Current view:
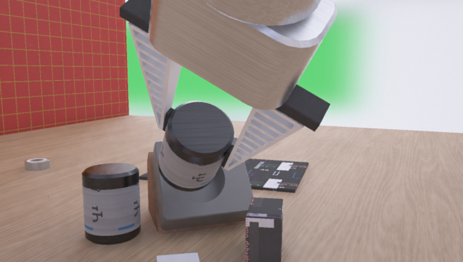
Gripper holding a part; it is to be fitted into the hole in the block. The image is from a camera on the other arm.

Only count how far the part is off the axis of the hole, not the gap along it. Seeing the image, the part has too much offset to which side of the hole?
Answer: The left

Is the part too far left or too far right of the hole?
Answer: left

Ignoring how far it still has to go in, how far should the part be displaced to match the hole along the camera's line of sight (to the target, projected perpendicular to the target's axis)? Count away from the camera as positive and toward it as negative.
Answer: +11.9 mm

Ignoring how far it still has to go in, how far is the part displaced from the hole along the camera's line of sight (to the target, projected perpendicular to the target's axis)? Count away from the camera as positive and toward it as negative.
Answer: -11.9 mm
